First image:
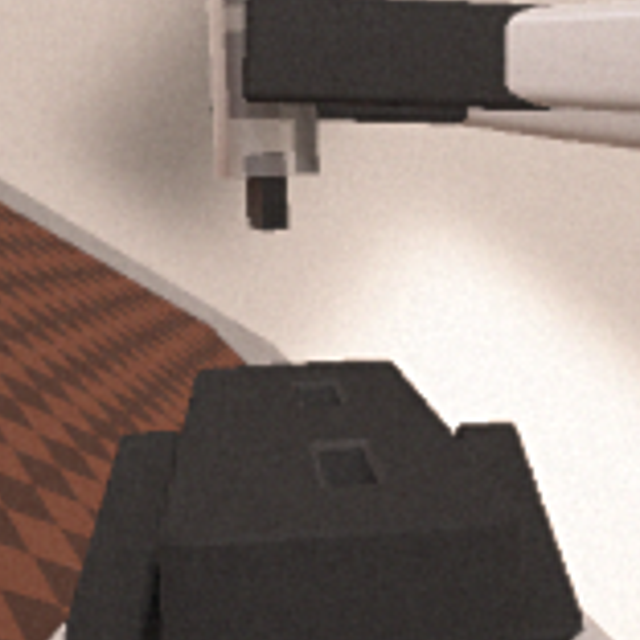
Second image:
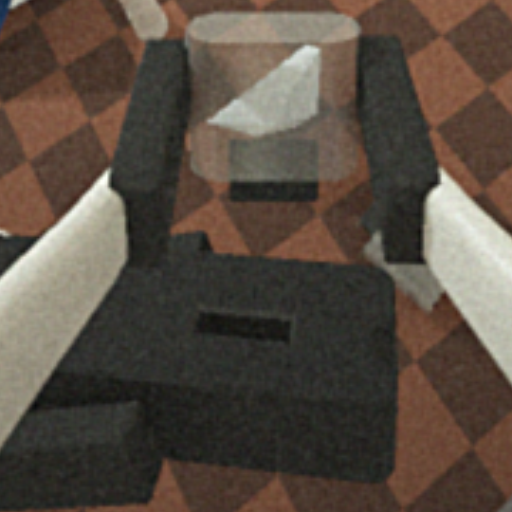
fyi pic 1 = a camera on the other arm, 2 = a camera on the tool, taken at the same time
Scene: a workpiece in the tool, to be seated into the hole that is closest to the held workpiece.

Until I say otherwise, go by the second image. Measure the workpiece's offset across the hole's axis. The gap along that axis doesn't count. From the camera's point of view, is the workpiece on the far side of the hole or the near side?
The far side

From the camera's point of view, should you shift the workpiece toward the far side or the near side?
The near side

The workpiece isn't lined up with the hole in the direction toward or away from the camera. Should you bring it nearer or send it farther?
Nearer

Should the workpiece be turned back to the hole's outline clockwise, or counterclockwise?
clockwise

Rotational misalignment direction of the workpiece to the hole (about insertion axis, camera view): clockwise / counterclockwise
counterclockwise

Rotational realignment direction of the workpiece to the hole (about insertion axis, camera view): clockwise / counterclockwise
clockwise

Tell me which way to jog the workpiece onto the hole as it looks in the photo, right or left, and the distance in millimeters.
Left, 5 millimeters
